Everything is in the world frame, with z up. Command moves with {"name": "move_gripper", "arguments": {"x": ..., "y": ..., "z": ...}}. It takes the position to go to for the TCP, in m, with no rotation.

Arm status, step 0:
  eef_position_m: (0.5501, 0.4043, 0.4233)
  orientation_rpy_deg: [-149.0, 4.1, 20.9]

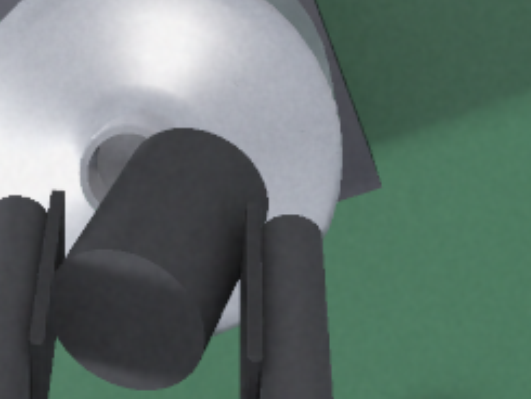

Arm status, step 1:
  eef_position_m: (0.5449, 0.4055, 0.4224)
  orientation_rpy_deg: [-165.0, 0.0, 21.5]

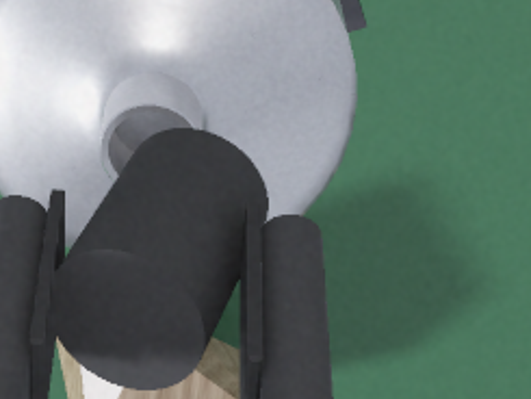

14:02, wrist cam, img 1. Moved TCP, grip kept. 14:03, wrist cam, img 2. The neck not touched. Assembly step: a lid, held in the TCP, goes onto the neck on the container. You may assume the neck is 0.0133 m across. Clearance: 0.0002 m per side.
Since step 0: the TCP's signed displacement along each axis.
(-0.0052, 0.0012, -0.0009)
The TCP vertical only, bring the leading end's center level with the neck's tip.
{"name": "move_gripper", "arguments": {"x": 0.5449, "y": 0.4055, "z": 0.4101}}
